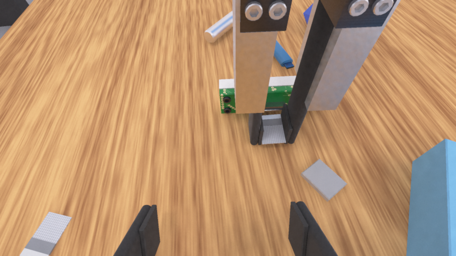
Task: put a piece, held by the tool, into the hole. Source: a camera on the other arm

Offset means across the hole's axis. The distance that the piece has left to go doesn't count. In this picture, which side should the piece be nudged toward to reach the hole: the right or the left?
It should be nudged toward the right.
